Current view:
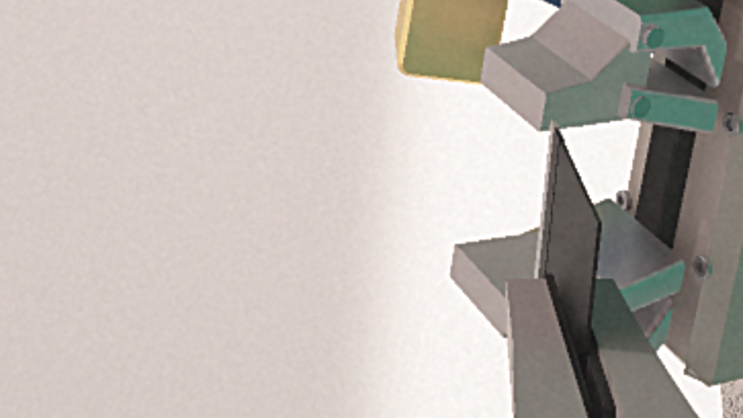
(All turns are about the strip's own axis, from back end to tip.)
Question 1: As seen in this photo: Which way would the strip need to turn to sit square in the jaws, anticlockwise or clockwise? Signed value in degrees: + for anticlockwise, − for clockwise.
6.1

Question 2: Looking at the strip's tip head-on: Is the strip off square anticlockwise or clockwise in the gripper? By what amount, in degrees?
6.1 degrees anticlockwise

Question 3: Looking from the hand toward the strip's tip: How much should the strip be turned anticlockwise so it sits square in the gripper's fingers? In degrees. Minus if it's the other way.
6.1
